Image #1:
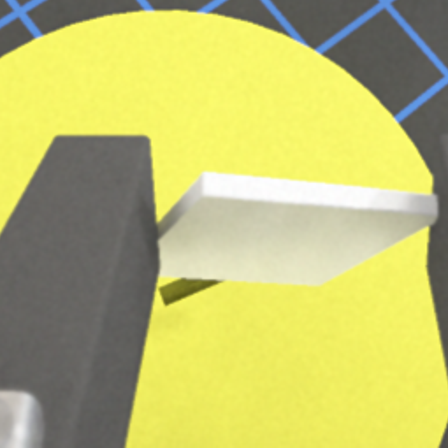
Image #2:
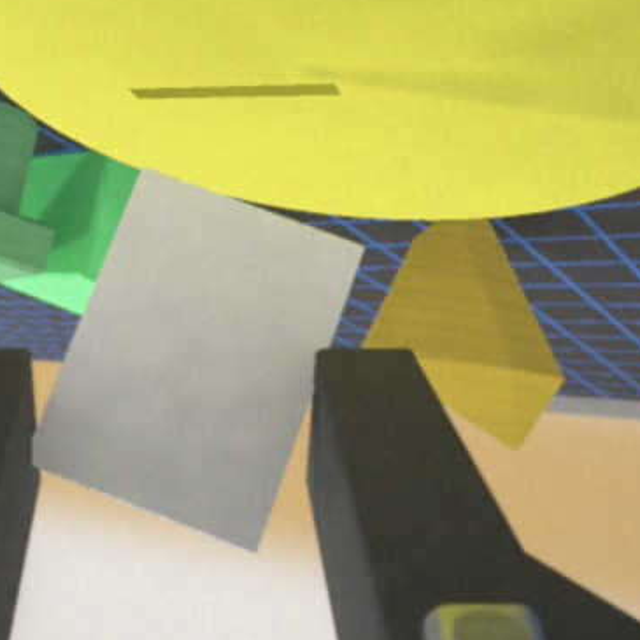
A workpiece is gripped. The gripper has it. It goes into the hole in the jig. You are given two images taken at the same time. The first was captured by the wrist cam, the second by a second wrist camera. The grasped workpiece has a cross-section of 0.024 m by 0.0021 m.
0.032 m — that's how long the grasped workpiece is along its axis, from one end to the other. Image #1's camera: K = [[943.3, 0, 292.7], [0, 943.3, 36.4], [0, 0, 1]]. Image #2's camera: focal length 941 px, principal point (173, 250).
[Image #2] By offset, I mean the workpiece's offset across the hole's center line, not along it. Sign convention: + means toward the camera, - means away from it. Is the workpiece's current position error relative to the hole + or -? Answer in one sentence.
The error is +.

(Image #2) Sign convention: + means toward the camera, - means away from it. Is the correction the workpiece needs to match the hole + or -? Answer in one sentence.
The correction is -.

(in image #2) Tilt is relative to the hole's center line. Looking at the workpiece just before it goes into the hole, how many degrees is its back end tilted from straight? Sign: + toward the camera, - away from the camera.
-4°

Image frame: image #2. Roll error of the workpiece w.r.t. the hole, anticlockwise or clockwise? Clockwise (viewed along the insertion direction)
Clockwise

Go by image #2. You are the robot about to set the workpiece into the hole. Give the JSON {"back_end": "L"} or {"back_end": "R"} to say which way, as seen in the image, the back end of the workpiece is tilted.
{"back_end": "L"}

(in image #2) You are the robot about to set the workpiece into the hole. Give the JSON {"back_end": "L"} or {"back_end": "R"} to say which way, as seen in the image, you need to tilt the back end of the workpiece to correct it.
{"back_end": "R"}

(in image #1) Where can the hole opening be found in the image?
(246, 261)

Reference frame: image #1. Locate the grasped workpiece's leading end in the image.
(225, 271)

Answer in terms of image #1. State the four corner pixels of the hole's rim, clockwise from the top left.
(157, 287), (322, 218), (330, 235), (164, 306)

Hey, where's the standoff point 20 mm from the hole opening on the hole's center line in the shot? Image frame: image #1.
(270, 231)

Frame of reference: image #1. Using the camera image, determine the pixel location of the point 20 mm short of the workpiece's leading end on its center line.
(284, 228)

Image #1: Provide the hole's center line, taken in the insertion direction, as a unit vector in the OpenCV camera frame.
[-0.18, 0.38, 0.91]

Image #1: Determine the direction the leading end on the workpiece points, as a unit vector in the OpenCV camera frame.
[-0.36, 0.43, 0.83]

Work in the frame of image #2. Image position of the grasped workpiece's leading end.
(252, 207)

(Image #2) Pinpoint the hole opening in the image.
(230, 91)

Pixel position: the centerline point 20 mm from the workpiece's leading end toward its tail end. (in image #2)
(182, 390)

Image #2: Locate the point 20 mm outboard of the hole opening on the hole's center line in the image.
(198, 263)

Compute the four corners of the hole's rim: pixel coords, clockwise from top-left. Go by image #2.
(127, 88), (335, 83), (341, 95), (138, 99)

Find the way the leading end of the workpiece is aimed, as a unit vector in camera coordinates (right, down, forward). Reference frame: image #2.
[0.36, -0.92, 0.18]

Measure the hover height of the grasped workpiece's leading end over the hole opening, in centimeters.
1.4

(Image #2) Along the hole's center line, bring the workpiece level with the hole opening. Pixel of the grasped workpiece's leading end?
(273, 83)

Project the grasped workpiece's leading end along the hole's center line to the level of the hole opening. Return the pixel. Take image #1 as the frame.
(213, 288)

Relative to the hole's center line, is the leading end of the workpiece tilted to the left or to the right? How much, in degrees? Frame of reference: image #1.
11° left

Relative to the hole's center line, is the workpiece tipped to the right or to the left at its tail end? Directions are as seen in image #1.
Right

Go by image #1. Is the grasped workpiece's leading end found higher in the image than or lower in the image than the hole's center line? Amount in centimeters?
0.4 cm lower

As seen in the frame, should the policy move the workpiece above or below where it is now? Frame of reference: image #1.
Above
